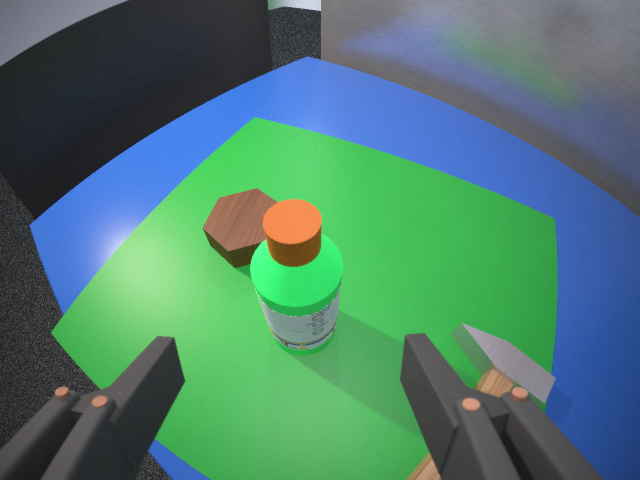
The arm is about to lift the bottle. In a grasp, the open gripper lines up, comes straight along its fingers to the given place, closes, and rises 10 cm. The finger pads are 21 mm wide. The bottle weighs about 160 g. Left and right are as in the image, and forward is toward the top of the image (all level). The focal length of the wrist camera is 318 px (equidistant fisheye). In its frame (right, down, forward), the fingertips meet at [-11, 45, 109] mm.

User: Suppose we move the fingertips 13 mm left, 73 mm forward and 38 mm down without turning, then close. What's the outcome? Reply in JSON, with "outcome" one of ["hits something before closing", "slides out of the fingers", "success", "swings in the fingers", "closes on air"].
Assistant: {"outcome": "success"}
